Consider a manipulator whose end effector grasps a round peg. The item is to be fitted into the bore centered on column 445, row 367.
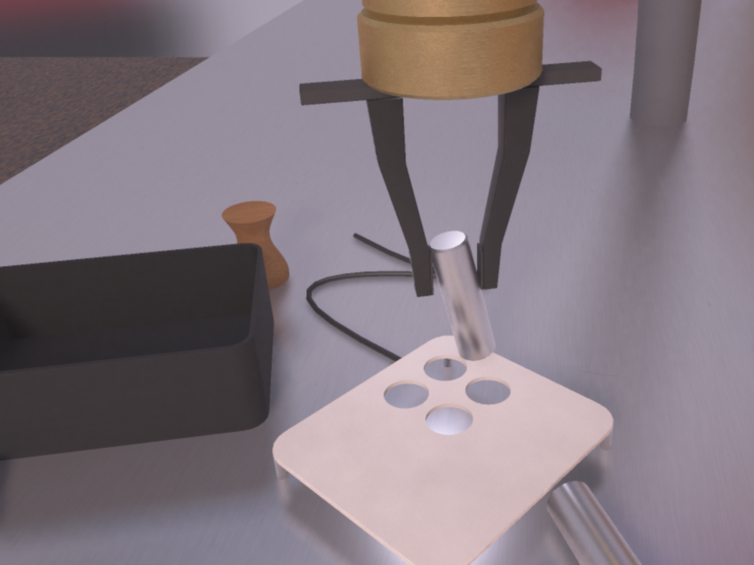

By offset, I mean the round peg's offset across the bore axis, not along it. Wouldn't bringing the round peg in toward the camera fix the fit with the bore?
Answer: Yes
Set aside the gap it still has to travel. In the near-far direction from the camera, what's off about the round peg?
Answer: It's too far from the camera.
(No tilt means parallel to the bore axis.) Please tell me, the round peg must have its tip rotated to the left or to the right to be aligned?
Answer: To the left.
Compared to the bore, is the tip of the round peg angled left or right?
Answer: Right.
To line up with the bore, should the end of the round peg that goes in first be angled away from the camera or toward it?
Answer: toward
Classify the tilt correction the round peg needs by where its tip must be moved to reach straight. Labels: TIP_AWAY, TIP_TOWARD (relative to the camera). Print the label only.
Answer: TIP_TOWARD
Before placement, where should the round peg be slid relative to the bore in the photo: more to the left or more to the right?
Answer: It should be slid more to the left.
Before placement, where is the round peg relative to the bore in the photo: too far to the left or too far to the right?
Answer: It's too far to the right.
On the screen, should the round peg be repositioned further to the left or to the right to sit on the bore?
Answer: It should be repositioned further to the left.
